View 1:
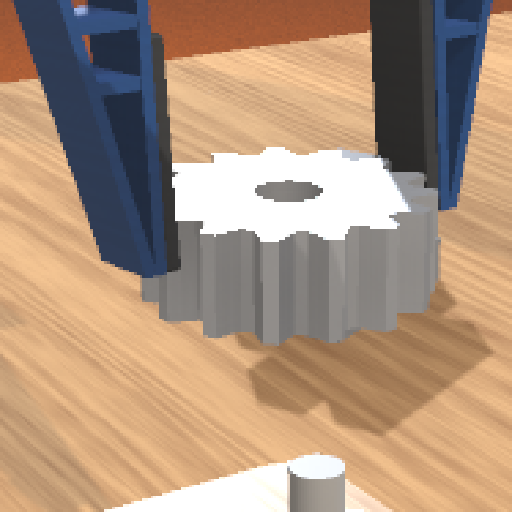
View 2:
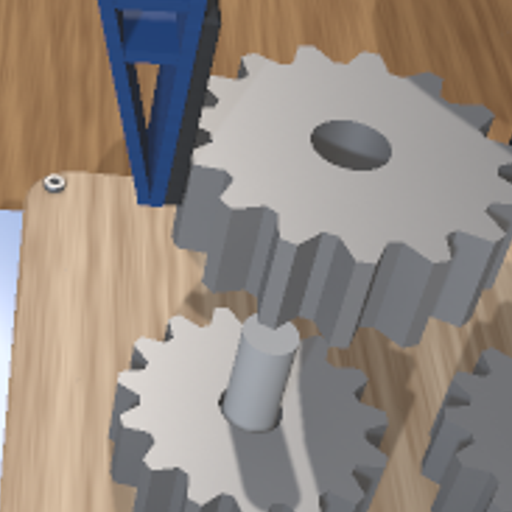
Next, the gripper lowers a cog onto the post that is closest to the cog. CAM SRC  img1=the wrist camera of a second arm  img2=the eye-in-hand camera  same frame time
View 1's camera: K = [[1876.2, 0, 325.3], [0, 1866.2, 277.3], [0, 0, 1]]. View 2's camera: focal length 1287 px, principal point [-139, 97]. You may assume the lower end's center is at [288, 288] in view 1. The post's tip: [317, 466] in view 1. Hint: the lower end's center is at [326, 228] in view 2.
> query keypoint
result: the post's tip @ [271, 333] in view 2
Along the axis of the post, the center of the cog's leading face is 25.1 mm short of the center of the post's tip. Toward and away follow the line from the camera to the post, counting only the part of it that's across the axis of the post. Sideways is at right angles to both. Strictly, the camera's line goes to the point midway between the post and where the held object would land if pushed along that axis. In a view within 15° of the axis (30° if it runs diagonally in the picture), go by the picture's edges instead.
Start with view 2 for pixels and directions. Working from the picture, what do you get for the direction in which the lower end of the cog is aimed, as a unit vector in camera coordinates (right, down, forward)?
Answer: [0.02, 0.78, 0.63]
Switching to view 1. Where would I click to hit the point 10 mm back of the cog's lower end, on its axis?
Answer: [288, 217]
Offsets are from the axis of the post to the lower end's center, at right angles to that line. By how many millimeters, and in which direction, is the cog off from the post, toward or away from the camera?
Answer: 2.7 mm away from the camera
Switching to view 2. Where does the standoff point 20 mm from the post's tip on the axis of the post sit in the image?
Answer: [299, 231]
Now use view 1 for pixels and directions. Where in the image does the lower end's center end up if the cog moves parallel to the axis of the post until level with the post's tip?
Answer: [288, 457]
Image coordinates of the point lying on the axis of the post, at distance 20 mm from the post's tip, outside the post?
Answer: [318, 331]
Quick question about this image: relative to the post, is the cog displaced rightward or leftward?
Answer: It's displaced leftward.
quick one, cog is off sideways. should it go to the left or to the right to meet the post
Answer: to the right
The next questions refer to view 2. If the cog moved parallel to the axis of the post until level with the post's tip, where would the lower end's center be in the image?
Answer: [287, 359]
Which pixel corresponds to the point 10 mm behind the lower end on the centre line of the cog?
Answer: [344, 168]
